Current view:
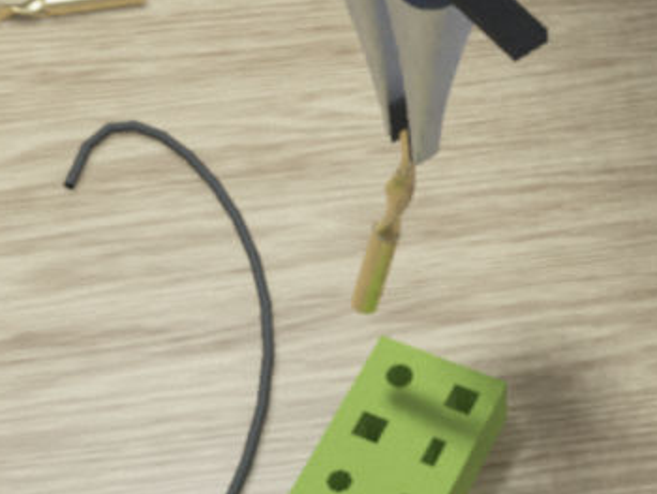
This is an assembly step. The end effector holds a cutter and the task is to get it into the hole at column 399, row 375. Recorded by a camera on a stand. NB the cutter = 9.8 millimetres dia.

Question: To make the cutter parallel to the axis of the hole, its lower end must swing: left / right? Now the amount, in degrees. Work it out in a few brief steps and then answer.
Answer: Lower end at [364, 305]
50 mm back along its center line: [391, 215]
If it were straight, that would be at [352, 219]
The difference has a component of 38.9 px right
At about 3.08 px/mm, that's 38.9 / 3.08 = 12.6 mm
Its top leans asin(12.6 / 50) = 15° that way, so its lower end points left
=> right, 15°

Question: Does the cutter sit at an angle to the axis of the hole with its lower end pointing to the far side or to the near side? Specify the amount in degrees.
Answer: near side, 1°

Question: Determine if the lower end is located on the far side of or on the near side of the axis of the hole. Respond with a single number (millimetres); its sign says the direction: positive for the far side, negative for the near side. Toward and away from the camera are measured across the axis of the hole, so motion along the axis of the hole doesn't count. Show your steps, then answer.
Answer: Lower end at [364, 305], hole at [399, 375]
Gap along the axis ≈ 39.7 mm
Pushed straight in, it lands at [372, 365]
Its miss has a component of 13.2 px to the far side
Scale that way ≈ 2.29 px/mm
Offset = 13.2 / 2.29 = 5.8 mm
=> 5.8
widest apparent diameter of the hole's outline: 28 px
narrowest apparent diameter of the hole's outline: 23 px
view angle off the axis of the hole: 32°
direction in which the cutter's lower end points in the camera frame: [-0.27, 0.57, 0.77]
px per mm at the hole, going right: 2.7
